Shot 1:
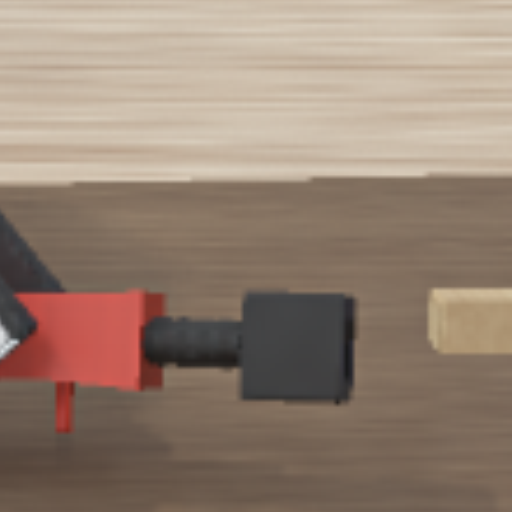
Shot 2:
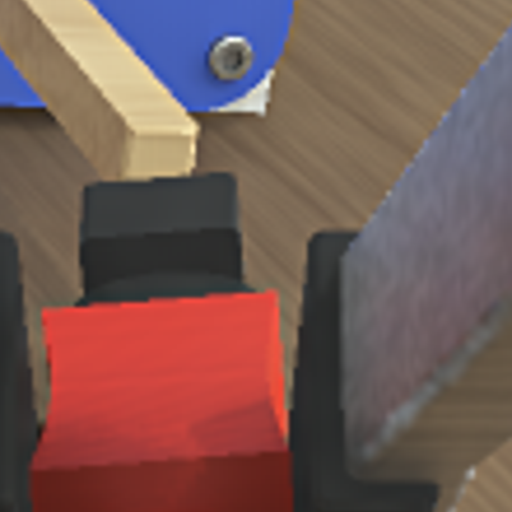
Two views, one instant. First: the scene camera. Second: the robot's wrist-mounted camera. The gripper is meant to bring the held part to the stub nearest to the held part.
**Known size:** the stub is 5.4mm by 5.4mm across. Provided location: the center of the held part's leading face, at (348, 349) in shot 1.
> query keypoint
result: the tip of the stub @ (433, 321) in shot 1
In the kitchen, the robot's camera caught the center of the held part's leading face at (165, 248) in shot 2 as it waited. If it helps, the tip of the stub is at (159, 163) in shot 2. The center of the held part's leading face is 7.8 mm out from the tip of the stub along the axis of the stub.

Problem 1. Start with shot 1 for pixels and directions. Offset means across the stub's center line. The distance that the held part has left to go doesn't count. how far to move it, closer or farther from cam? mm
closer, 2.4 mm
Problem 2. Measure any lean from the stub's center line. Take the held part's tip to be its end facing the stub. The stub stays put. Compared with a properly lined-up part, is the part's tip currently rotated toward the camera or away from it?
The tip is rotated 18.0° toward the camera.
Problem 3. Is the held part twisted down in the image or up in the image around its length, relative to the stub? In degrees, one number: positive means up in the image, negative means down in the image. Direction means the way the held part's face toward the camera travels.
+14.0
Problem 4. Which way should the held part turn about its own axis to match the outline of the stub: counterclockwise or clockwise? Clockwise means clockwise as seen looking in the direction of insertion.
clockwise
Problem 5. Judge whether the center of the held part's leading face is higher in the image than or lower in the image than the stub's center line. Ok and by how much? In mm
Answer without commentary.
2.7 mm lower
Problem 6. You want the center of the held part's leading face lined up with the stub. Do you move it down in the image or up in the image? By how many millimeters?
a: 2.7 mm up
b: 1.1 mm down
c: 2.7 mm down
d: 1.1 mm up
a
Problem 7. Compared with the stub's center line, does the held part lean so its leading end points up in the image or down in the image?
down
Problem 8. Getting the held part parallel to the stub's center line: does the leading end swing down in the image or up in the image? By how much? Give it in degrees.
2.6 degrees up
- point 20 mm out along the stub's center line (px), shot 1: (229, 322)
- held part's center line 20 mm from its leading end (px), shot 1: (146, 340)
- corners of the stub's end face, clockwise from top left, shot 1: (429, 293), (439, 304), (436, 349), (427, 337)
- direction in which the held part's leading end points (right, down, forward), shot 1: [0.97, 0.05, -0.24]
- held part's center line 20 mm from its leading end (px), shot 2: (165, 374)
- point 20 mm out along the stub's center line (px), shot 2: (254, 277)
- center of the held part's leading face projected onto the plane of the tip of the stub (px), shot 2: (130, 205)
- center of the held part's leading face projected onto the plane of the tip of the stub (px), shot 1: (427, 348)
